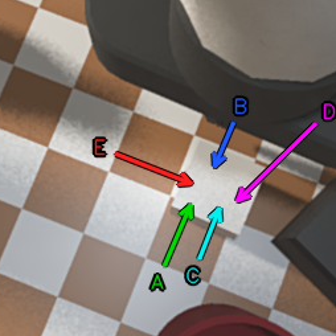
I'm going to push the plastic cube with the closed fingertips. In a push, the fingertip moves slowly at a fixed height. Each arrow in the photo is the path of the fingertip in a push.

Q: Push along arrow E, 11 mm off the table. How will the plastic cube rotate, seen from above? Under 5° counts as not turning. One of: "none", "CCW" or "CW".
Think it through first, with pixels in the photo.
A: The push goes from (116, 154) to (190, 183).
In the photo, it goes mostly right.
The center of mass is at (215, 190).
The push's line passes through the center of mass.
Pushing right, through the center of mass, slides it with almost no turn.
Answer: none
